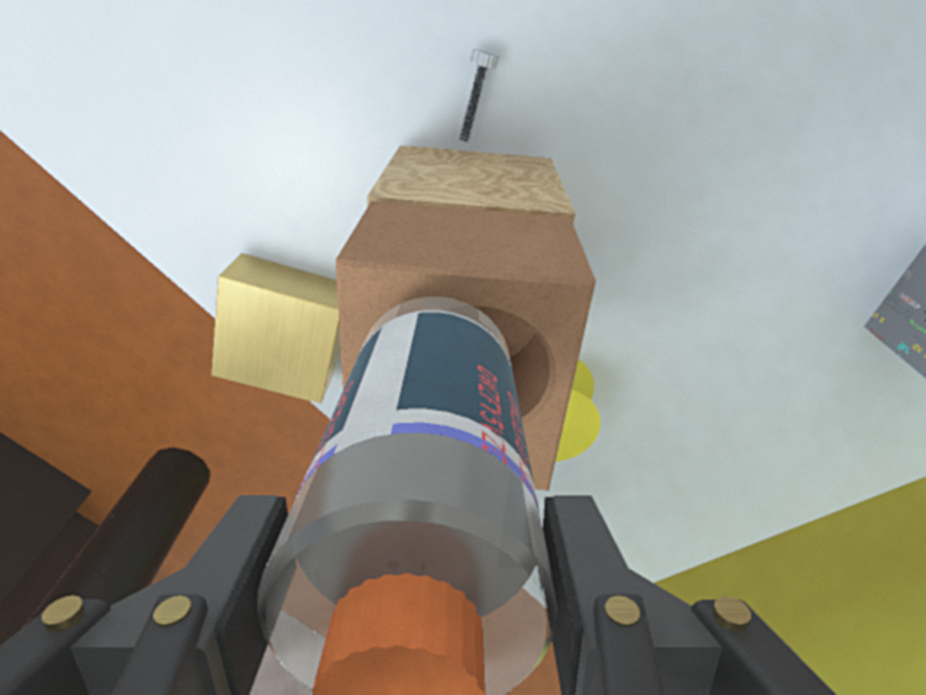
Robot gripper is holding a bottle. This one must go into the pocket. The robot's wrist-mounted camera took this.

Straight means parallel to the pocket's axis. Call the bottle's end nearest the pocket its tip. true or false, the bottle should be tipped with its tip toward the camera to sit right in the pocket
true
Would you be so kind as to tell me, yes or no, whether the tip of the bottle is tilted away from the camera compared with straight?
Yes
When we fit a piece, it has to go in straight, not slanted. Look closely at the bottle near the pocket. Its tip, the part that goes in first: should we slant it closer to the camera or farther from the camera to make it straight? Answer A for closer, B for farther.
A
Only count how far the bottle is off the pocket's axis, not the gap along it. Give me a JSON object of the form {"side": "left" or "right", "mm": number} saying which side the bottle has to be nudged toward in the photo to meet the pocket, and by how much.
{"side": "right", "mm": 14}
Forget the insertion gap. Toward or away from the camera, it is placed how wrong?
Too much toward the camera
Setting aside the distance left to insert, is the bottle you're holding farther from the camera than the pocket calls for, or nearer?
Nearer
